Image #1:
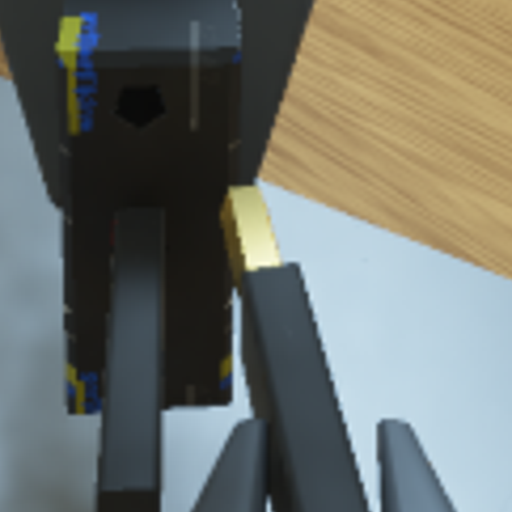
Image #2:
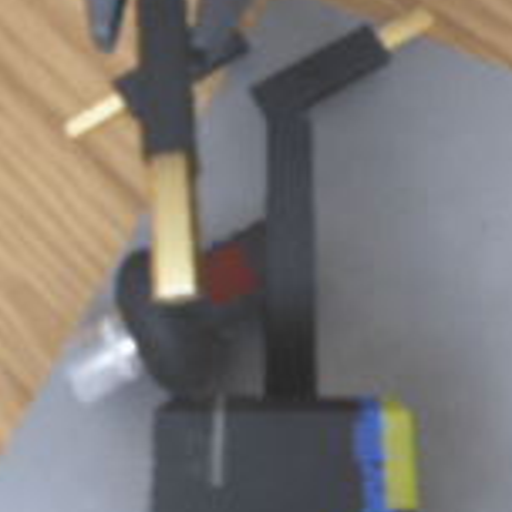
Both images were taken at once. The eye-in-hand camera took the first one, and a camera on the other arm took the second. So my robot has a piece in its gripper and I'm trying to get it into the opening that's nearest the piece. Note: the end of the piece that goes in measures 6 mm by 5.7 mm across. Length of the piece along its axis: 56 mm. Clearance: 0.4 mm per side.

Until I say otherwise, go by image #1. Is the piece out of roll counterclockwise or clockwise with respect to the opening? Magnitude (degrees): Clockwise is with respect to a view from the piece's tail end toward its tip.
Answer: 1° counterclockwise
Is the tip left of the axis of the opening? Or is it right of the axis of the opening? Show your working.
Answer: Tip at (243, 202), opening at (140, 106)
Gap along the axis ≈ 11.9 mm
Pushed straight in, it lands at (238, 138)
Its miss has a component of 97.5 px right
Scale that way ≈ 7.54 px/mm
Offset = 97.5 / 7.54 = 12.9 mm
Answer: Right
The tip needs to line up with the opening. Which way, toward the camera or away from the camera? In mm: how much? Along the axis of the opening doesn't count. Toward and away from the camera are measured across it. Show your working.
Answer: Image #1: tip at (243, 202), opening at (140, 106)
Image #2: tip at (178, 296), opening at (292, 404)
Let g be the gap along the axis, d the offset away from image #1's camera, and s the offset to the right in image #1
s ≈ 12.9 mm
In image #1 it looks 11.0 mm out along the axis: 0.6 g + 0.8 d - 0.06 s = 11.0
In image #2 it looks 11.2 mm out along the axis: 0.99 g - 0.12 d = 11.2
Solving: g = 12.0 mm, d = 5.7 mm
Answer: 5.7 mm toward
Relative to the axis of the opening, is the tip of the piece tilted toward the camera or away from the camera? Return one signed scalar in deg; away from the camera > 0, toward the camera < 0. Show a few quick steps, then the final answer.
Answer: Tip at (243, 202)
30 mm back along its center line: (296, 420)
If it were straight, that would be at (260, 423)
The difference has a component of 1.6 px away from the camera
At about 7.84 px/mm, that's 1.6 / 7.84 = 0.2 mm
Its tail end leans asin(0.2 / 30) = 0° that way
Answer: 0
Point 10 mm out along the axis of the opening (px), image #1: (137, 158)
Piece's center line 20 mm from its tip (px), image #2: (169, 137)
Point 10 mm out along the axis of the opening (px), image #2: (291, 303)
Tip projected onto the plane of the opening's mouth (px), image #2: (171, 410)
